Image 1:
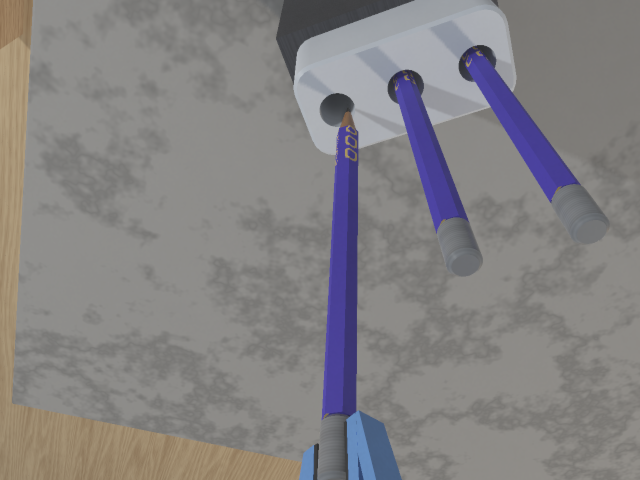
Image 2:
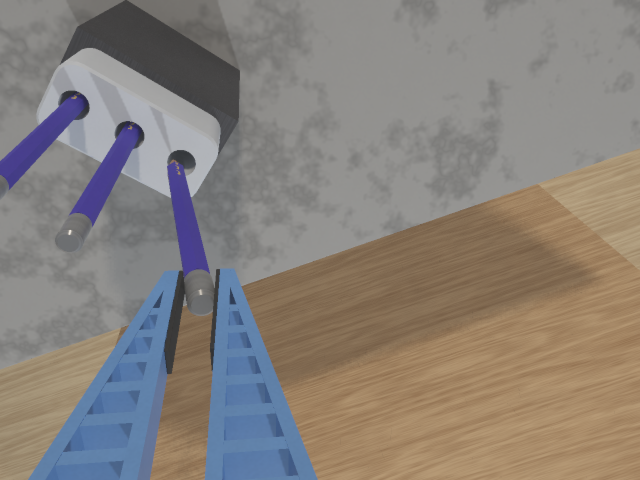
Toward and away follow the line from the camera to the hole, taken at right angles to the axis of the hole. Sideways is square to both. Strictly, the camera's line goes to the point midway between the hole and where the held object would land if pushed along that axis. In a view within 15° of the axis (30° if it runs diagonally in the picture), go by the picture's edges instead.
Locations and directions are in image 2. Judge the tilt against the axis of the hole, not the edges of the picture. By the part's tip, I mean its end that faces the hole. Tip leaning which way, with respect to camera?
Away from the camera.
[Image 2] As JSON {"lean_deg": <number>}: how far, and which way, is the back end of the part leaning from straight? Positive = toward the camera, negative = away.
{"lean_deg": 7}
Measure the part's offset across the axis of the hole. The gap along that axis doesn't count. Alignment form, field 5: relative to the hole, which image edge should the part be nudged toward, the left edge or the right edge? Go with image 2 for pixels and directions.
Right edge
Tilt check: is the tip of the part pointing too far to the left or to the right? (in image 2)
left
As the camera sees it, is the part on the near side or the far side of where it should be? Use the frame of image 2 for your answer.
the near side
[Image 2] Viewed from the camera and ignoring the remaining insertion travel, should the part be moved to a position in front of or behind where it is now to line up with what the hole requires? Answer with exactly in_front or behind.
behind
